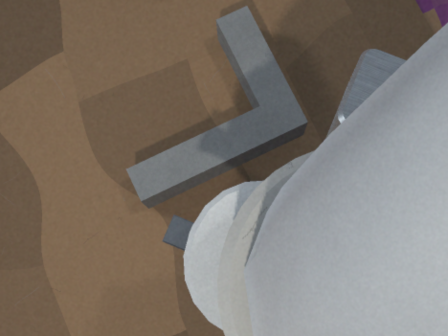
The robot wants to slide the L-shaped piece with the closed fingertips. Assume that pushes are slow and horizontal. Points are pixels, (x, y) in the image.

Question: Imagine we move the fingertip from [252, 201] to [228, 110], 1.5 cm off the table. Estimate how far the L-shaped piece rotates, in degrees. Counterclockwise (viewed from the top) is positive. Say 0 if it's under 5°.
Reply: 0
